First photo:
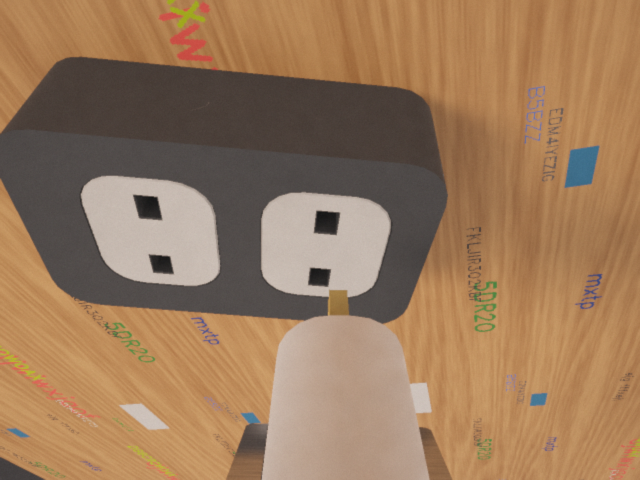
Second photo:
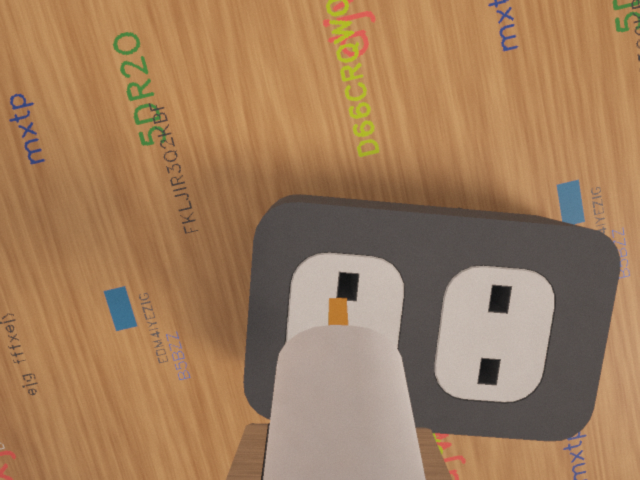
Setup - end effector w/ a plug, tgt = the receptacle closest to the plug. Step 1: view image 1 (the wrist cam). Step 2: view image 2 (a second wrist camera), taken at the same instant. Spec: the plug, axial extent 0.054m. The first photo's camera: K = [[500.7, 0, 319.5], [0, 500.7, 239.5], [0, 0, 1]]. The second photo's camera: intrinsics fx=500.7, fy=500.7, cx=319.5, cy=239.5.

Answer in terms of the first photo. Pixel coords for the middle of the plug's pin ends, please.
(335, 338)
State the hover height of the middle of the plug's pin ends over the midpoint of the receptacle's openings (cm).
2.44
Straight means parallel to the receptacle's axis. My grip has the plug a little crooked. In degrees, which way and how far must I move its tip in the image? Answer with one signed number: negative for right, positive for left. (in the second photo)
5°
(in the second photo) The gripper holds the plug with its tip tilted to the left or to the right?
The tip is tilted to the right.
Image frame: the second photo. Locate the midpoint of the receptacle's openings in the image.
(343, 323)
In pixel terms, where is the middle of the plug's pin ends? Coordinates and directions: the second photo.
(335, 346)
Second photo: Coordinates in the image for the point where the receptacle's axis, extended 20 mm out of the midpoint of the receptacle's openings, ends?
(349, 350)
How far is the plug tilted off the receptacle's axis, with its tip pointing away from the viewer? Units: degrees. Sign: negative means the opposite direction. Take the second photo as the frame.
-19
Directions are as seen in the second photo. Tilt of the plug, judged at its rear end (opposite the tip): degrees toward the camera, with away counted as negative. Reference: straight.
-19°
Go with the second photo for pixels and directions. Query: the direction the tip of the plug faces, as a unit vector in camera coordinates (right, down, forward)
[0.01, -0.48, 0.88]
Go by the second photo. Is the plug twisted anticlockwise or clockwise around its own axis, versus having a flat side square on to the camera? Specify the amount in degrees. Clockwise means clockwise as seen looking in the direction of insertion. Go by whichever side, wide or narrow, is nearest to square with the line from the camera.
4 degrees clockwise
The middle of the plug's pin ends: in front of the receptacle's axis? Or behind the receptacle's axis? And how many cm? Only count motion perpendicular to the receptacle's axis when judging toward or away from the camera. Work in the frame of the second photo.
0.34 cm in front
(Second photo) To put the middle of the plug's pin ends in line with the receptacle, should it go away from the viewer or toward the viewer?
away
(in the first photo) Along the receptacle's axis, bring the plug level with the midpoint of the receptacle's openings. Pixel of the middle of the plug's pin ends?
(336, 259)
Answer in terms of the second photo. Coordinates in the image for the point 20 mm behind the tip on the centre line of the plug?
(337, 411)
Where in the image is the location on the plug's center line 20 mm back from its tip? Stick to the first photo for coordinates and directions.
(337, 403)
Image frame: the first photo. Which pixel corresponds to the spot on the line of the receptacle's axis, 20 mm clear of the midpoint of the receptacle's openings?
(320, 315)
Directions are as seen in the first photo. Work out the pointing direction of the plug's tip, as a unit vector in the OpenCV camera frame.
[0.01, -0.48, 0.88]
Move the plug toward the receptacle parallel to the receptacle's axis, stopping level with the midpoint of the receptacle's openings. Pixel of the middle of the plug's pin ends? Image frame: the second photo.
(330, 314)
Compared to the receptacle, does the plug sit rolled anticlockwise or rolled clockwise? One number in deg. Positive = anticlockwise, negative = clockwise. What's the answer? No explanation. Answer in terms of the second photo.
4
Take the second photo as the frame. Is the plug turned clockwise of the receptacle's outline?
No.
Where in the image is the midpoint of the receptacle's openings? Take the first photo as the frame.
(322, 251)
